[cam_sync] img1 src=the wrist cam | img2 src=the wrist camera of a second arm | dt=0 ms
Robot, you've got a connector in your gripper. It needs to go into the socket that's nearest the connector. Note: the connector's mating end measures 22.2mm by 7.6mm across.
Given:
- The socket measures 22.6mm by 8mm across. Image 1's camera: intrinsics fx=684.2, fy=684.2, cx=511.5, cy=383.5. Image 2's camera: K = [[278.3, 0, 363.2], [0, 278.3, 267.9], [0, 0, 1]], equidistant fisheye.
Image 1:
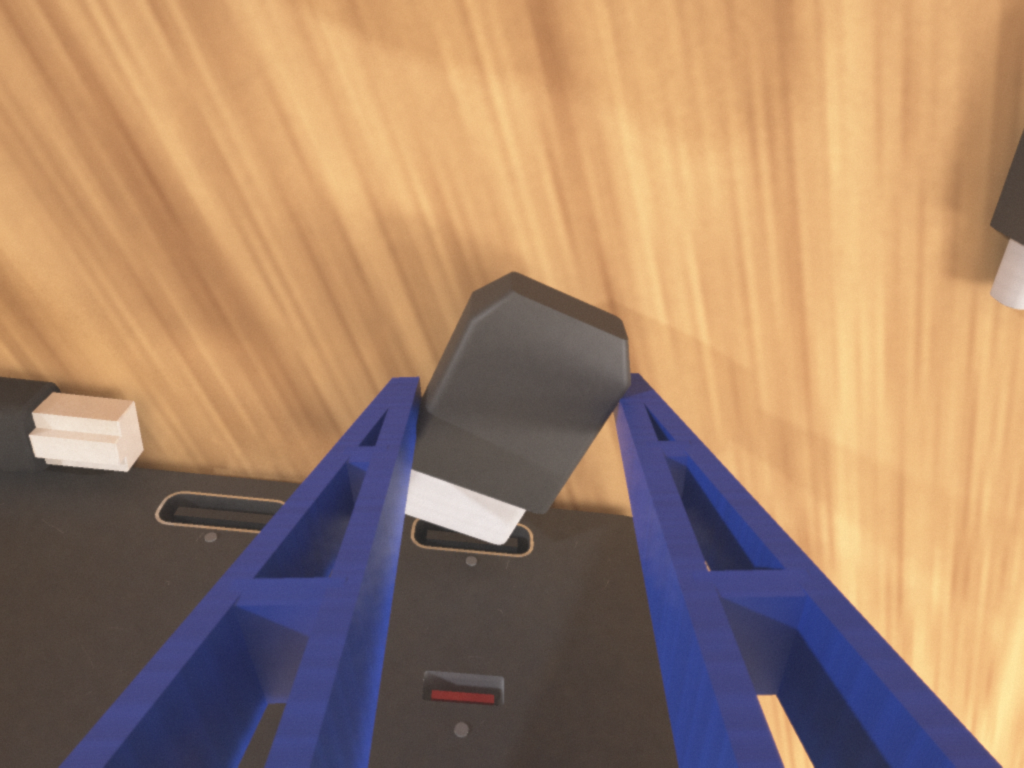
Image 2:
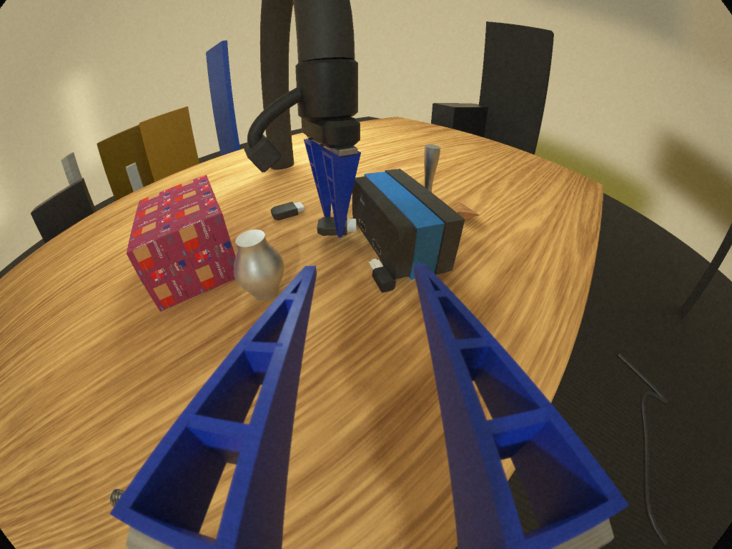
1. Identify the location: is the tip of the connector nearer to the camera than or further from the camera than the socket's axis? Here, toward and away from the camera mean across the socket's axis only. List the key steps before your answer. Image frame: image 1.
Image 1: leading end at (451, 515), socket at (472, 535)
Image 2: leading end at (356, 225), socket at (362, 225)
Let g be the gap along the axis, d the offset away from image 1's camera, and s the offset to the right in image 1
s ≈ -4.6 mm
In image 1 it looks 3.1 mm out along the axis: 0.71 g + 0.7 d + 0.02 s = 3.1
In image 2 it looks -1.4 mm across the axis (down is positive): 0.82 d - 0.57 s = -1.4
Solving: g = 9.3 mm, d = -4.9 mm
Answer: nearer
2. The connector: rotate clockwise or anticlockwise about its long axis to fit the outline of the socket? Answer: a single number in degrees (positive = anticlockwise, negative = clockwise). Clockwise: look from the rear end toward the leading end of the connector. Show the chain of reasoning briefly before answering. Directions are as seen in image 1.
Across its leading end, its midline runs from (393, 495) to (506, 534)
Matched to the socket, that would run from (393, 495) to (506, 534)
So it's rolled about 0°
Answer: 0
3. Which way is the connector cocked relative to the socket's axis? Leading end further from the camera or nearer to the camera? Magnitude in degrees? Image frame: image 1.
1 degree nearer
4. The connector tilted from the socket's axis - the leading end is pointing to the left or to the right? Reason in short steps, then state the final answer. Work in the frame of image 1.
Leading end at (451, 515)
30 mm back along its center line: (523, 387)
If it were straight, that would be at (467, 374)
The difference has a component of 56.9 px to the right
At about 6.27 px/mm, that's 56.9 / 6.27 = 9.1 mm
Its rear end leans asin(9.1 / 30) = 18° that way, so its leading end points to the left
Answer: left
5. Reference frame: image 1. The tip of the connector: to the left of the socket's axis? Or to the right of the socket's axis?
left
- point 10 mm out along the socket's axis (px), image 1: (478, 496)
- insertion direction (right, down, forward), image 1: [-0.13, 0.84, 0.52]
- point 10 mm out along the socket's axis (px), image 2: (354, 226)
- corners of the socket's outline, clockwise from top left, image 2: (359, 218), (365, 227), (365, 232), (359, 223)
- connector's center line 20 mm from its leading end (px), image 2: (339, 225)
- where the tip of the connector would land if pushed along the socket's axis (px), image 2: (363, 223)
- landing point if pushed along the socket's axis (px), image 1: (446, 551)
